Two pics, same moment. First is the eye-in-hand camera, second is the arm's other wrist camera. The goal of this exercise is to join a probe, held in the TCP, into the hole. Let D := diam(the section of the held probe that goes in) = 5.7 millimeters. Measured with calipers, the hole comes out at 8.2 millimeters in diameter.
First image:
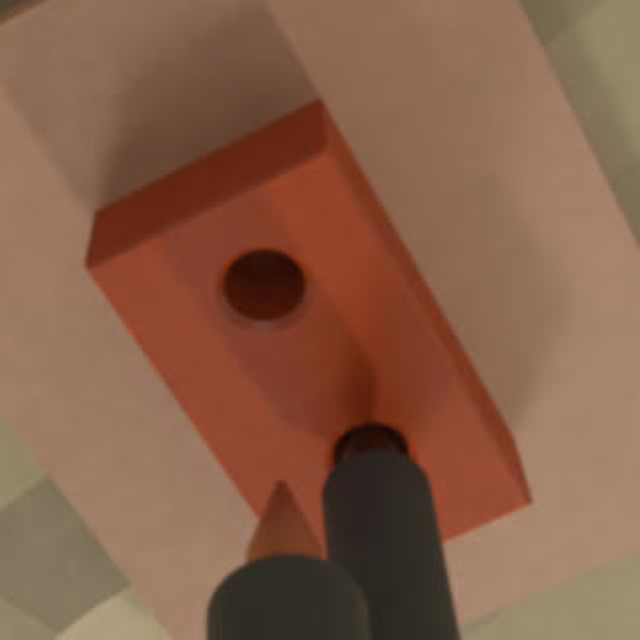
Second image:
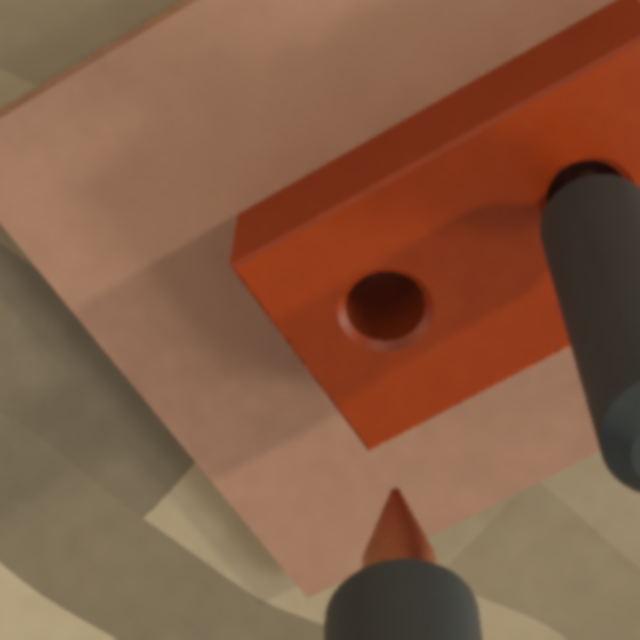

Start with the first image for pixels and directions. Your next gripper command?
It's lined up and straight, so guide it straight in.
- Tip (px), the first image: [280, 484]
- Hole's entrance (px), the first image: [264, 289]
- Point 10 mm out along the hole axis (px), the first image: [266, 343]
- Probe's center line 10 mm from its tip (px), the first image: [284, 570]
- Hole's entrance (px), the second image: [385, 310]
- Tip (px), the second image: [395, 492]
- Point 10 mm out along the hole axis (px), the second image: [388, 363]
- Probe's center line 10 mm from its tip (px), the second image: [399, 575]
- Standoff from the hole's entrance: 30.7 mm
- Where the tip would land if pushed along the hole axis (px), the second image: [385, 304]
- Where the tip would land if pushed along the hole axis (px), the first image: [272, 289]
